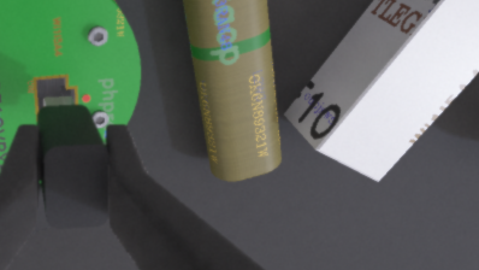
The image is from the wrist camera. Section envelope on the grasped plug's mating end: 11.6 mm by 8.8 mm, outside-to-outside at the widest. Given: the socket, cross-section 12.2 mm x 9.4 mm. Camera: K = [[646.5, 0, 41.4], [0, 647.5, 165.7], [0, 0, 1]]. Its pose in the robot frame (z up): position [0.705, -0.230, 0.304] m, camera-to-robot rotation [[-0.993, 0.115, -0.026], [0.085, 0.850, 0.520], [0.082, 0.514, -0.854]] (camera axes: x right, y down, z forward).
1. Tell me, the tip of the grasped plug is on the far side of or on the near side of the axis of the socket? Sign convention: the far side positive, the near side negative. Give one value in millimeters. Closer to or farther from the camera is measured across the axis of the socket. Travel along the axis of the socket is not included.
0.8
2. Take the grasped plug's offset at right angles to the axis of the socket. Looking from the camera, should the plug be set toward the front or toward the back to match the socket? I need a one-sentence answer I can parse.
It should be set toward the front.
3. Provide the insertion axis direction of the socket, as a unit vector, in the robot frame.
[0.00, 0.00, -1.00]
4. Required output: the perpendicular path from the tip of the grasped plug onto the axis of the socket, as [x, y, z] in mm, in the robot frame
[0.6, -0.8, 0.0]
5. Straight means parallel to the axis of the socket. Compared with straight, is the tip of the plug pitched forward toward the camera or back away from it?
The tip is pitched back away from the camera.
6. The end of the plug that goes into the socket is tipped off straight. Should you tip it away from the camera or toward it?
toward
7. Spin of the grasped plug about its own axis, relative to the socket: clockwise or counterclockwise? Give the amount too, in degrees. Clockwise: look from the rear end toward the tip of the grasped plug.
Clockwise, 2.4 degrees
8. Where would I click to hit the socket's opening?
(52, 101)
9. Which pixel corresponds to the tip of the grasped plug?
(58, 120)
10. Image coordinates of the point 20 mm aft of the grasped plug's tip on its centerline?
(65, 147)
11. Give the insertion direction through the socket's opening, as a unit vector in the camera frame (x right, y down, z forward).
[-0.08, -0.51, 0.85]
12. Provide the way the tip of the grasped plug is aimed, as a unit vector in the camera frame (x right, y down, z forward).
[-0.06, -0.35, 0.93]
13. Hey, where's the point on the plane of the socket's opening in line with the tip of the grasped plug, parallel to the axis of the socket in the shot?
(54, 103)
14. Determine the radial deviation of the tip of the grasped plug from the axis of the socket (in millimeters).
0.9 mm
